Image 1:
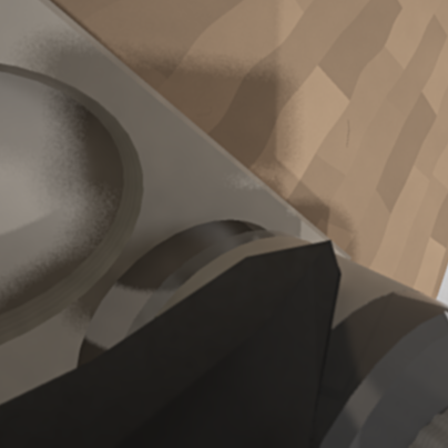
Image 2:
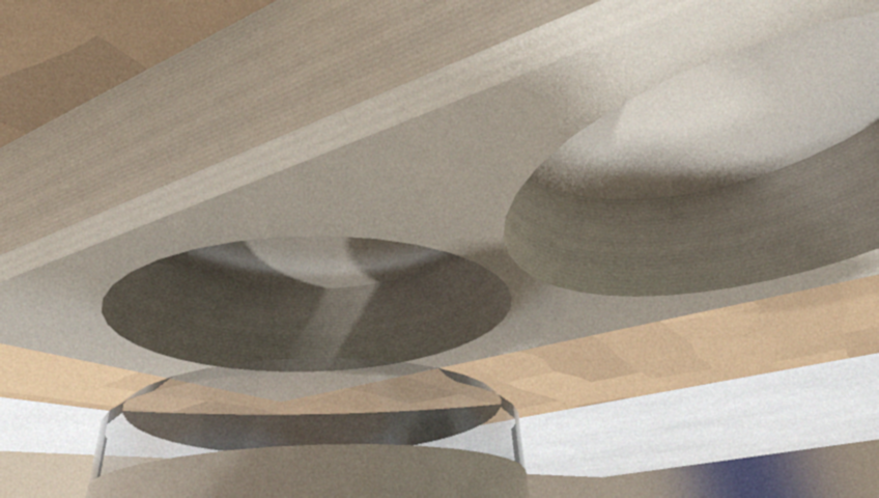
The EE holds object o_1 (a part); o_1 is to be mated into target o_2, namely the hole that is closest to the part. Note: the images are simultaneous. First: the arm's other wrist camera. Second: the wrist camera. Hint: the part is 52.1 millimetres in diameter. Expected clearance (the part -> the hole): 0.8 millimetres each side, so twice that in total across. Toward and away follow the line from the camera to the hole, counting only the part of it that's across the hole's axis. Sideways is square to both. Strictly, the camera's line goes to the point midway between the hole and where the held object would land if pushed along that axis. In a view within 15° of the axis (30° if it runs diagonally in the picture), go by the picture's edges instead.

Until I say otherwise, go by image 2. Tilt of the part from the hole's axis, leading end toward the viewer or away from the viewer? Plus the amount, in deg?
3.6° away
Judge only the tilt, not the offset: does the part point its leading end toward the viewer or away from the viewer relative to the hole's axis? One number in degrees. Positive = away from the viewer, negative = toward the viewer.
3.6
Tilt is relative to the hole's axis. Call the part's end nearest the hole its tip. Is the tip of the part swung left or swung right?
It's swung right.
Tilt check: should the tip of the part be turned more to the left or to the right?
left
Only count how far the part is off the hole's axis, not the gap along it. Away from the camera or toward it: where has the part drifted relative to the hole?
Away from it
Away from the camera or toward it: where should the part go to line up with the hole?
Toward it
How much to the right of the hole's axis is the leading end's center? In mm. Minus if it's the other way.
0
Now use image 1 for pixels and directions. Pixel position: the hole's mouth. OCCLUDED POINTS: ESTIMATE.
(208, 322)
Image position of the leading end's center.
(239, 334)
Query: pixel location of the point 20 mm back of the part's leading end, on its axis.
(280, 374)
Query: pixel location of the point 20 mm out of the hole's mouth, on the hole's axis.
(246, 351)
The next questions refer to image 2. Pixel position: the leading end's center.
(321, 418)
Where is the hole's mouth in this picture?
(318, 322)
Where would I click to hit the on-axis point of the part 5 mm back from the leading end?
(320, 457)
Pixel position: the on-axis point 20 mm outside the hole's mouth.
(319, 473)
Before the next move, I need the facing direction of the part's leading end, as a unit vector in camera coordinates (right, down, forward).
[-0.06, -0.88, 0.48]
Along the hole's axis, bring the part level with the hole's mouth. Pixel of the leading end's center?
(321, 326)
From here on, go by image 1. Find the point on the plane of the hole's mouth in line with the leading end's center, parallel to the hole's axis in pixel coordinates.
(215, 317)
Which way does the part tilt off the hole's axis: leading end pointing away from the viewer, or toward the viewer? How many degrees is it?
0.3° away
